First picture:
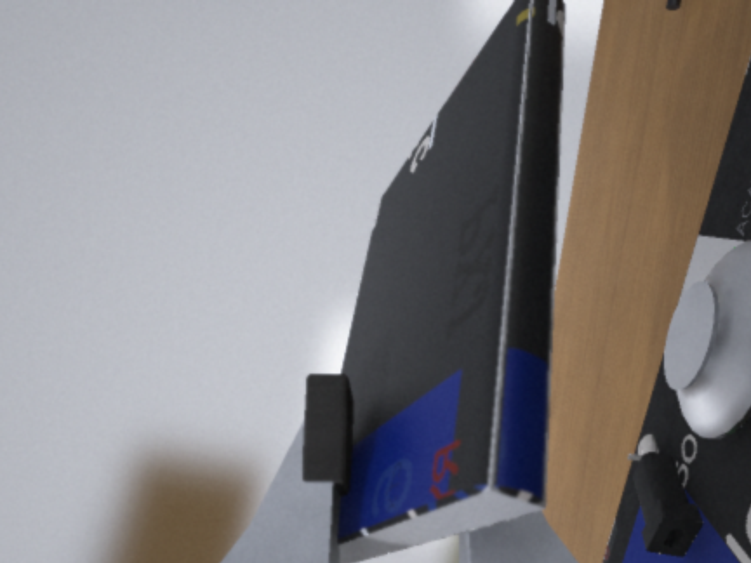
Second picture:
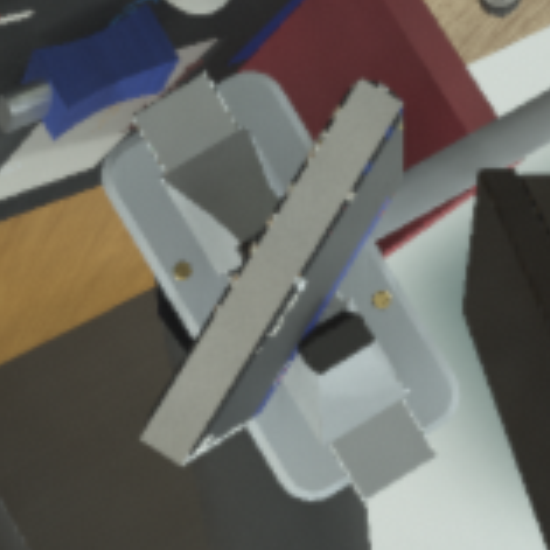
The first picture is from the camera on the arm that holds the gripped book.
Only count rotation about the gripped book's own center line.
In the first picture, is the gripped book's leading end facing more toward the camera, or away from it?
away
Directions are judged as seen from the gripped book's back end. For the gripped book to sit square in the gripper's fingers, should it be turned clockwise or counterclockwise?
counterclockwise
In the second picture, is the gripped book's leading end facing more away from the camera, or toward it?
toward
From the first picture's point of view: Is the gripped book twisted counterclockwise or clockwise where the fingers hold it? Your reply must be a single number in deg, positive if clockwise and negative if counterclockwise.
28
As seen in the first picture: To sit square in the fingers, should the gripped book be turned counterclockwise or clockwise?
counterclockwise
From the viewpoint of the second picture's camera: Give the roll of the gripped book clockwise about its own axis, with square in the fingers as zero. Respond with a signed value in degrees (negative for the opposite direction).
-28
